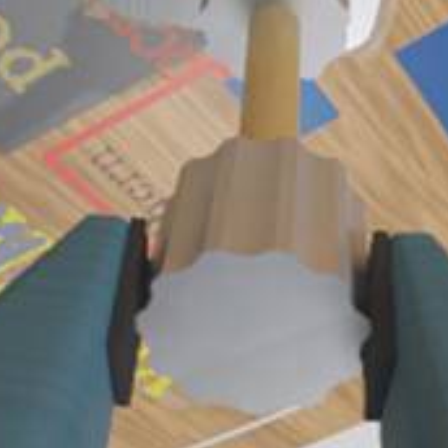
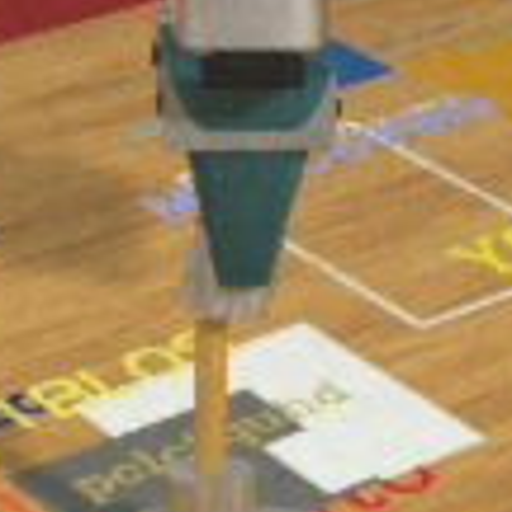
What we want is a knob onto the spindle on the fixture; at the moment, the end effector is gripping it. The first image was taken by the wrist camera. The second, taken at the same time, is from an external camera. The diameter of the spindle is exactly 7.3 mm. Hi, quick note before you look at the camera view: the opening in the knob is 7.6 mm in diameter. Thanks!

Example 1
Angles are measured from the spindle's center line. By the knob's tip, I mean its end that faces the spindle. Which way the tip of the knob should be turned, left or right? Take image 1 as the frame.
It should be turned to the left.
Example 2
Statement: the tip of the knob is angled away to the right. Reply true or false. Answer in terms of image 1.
true
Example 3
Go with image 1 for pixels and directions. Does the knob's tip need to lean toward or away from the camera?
It needs to lean toward the camera.
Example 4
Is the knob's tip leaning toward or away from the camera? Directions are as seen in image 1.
It's leaning away from the camera.
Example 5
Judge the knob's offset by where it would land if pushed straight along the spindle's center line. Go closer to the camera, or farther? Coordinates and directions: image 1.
Farther.
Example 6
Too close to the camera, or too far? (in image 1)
Too close.
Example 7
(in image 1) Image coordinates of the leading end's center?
[265, 217]
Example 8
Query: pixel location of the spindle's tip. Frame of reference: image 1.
[264, 212]
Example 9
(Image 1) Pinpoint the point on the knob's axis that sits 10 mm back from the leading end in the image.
[258, 277]
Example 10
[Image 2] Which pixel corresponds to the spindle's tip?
[211, 321]
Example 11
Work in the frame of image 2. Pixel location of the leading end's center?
[222, 307]
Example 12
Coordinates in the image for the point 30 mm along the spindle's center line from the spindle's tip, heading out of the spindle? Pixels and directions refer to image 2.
[212, 192]
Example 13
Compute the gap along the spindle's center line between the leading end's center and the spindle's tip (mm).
3
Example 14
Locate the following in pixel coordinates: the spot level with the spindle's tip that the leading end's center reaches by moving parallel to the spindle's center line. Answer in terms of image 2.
[222, 321]
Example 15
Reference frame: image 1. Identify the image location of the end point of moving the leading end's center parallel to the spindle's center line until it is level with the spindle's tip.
[266, 196]
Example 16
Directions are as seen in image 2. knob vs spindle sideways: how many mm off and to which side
3 mm, right
